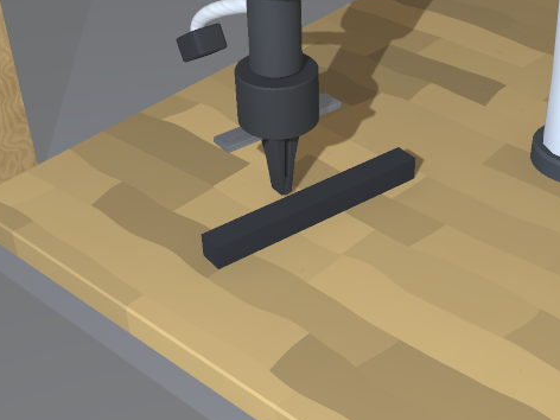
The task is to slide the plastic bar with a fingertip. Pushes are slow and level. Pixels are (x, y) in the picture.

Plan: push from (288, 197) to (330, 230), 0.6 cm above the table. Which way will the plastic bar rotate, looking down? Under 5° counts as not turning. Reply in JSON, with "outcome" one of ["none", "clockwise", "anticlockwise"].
{"outcome": "anticlockwise"}
